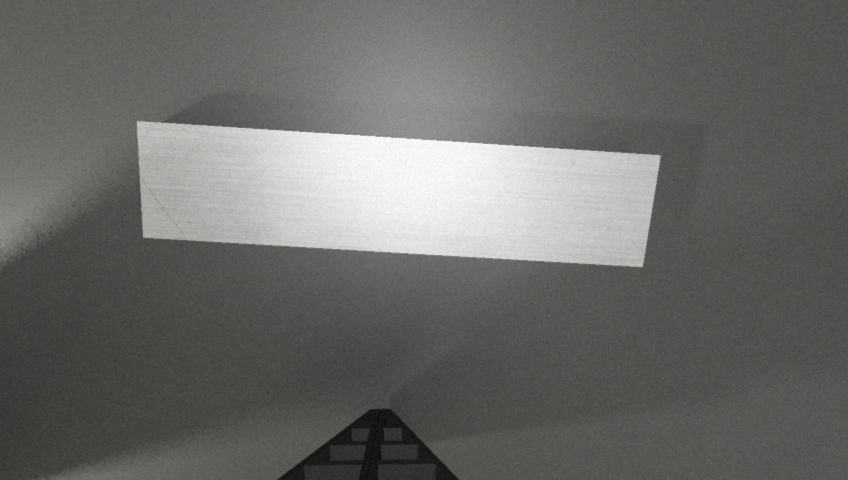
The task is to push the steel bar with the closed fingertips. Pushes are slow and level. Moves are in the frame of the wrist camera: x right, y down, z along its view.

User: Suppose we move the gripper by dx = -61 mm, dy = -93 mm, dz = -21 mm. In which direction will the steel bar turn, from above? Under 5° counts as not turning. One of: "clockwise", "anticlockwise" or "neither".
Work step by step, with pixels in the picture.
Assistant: The push goes from (381, 434) to (149, 122).
In the picture, it goes mostly up.
The center of mass is at (400, 193).
The push's line passes left of the center of mass.
Pushing up, left of the center of mass, turns it clockwise.
Answer: clockwise
